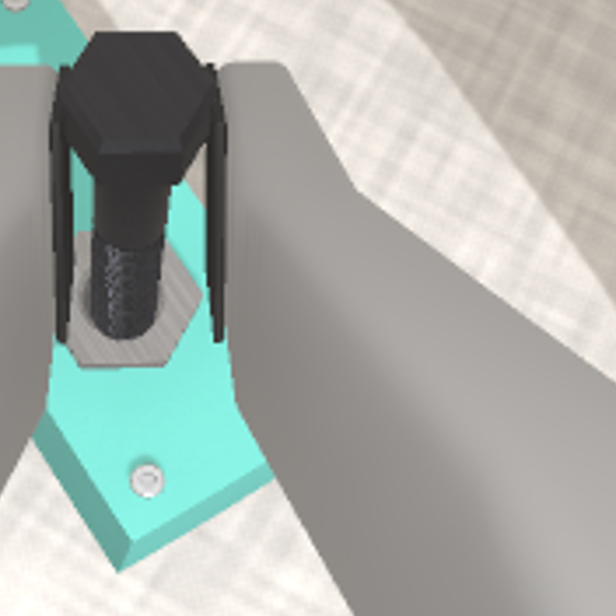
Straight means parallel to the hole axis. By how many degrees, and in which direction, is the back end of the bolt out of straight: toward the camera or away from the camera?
3°, away from the camera

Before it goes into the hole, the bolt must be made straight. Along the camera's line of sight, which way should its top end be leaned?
Toward the camera

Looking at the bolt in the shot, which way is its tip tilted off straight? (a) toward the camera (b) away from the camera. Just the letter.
a

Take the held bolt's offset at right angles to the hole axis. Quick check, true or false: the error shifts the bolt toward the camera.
True

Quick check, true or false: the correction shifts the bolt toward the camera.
False

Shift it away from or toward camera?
Away

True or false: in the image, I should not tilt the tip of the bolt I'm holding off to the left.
False
